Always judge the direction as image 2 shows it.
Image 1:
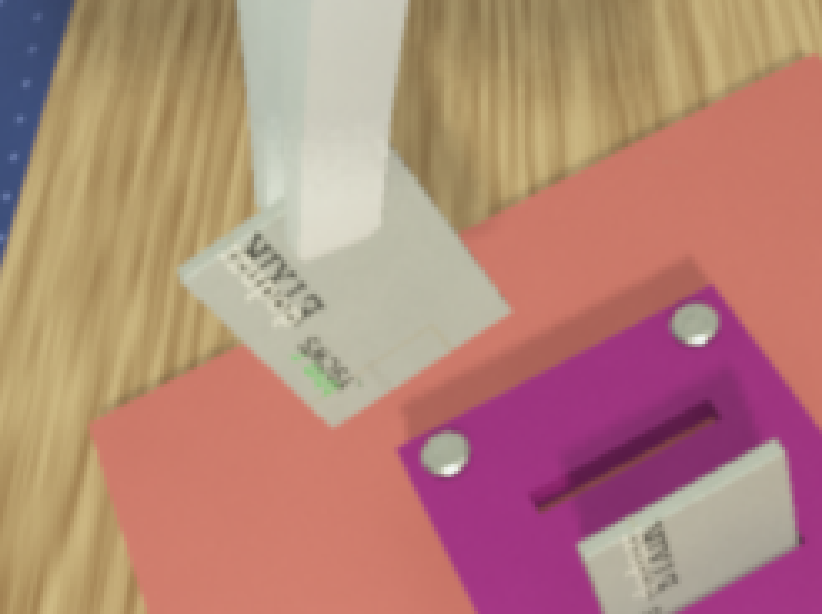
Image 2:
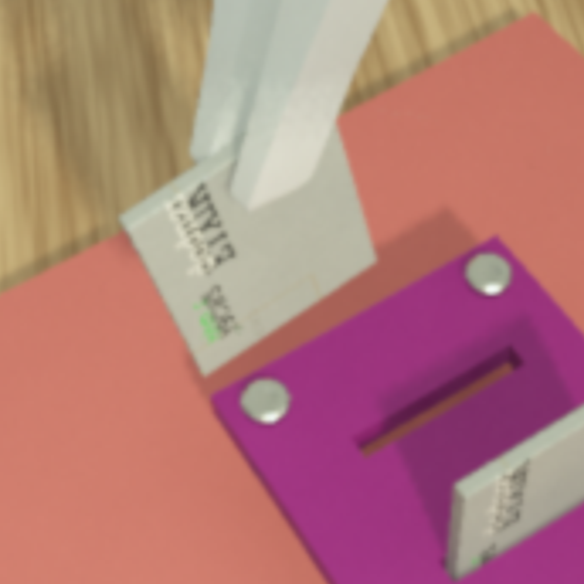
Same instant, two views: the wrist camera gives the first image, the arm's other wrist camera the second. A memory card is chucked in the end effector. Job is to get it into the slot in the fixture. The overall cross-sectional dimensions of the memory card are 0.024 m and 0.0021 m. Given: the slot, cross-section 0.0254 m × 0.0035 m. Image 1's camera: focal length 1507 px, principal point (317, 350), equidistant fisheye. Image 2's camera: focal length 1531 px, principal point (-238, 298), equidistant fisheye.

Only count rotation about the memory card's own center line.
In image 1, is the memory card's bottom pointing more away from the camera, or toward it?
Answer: Away
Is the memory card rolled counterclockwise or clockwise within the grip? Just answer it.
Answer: Clockwise
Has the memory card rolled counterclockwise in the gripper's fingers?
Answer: No
